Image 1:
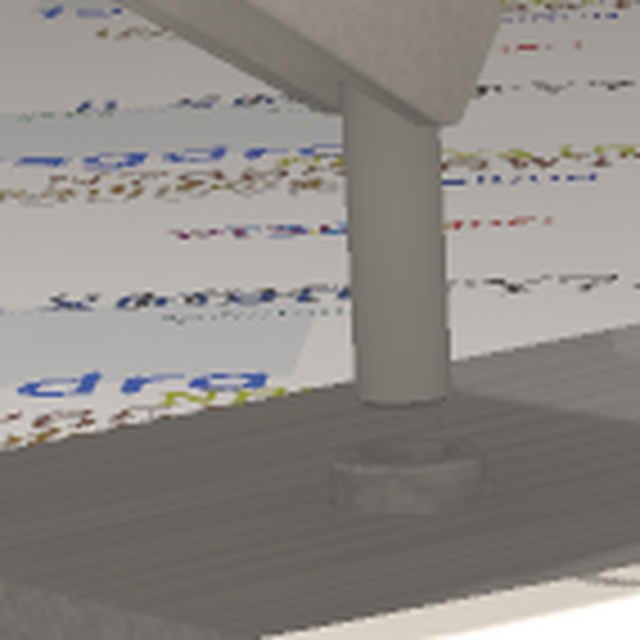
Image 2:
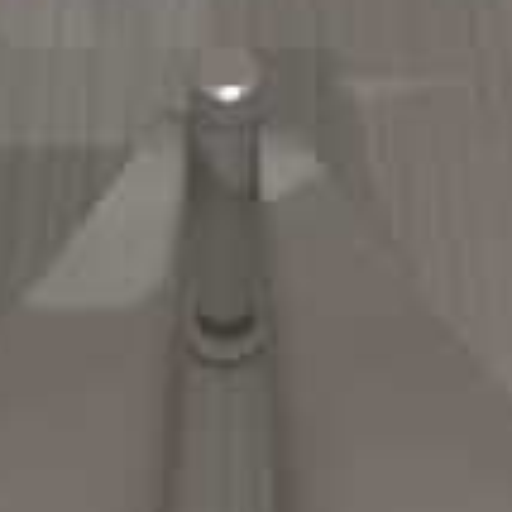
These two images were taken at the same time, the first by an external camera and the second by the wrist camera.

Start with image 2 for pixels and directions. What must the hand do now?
It's lined up and straight, so slide it straight in.
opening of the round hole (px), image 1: (408, 451)
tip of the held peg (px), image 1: (404, 402)
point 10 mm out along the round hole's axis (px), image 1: (401, 304)
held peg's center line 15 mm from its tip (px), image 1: (393, 180)
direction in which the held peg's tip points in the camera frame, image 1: [0.05, 0.99, 0.10]
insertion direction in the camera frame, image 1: [0.05, 0.99, 0.10]
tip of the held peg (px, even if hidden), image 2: (224, 299)
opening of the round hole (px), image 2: (226, 315)
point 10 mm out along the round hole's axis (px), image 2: (226, 266)
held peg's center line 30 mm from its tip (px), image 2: (225, 131)
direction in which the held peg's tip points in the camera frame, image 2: [0.00, 0.65, 0.76]
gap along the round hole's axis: 3.3 mm
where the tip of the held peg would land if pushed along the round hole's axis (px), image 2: (224, 315)
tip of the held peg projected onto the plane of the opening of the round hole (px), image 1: (406, 451)
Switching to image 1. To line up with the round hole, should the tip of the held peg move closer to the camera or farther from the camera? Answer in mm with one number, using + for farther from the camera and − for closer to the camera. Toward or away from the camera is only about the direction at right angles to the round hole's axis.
-0.1
